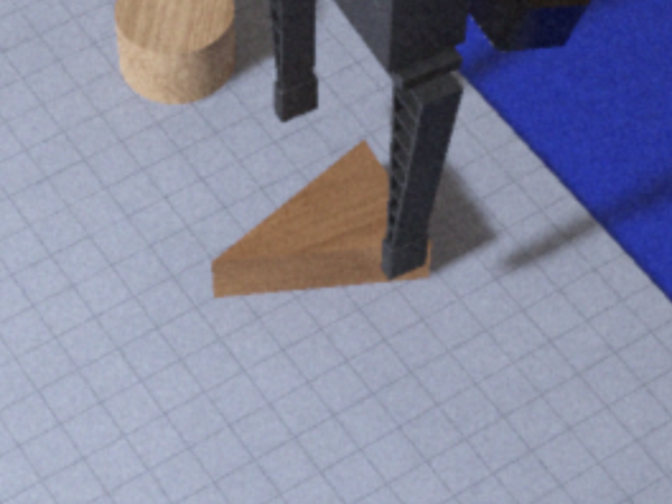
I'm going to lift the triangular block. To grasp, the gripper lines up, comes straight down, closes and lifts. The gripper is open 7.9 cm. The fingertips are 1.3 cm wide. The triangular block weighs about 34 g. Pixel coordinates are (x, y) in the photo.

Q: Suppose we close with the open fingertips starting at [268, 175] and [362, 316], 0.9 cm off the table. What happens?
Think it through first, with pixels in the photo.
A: Way in: clear.
The fingers overlap it by 1.6 cm from their tips.
Width at the pads: 3.6 cm
Once gripped, the pads press on it about 20° from head-on.
Weight: about 34 g
Center of mass: [335, 231], 0.9 cm horizontally from the middle of where it's gripped
The pads can hold that.
Answer: It's held firmly, and lifts cleanly.
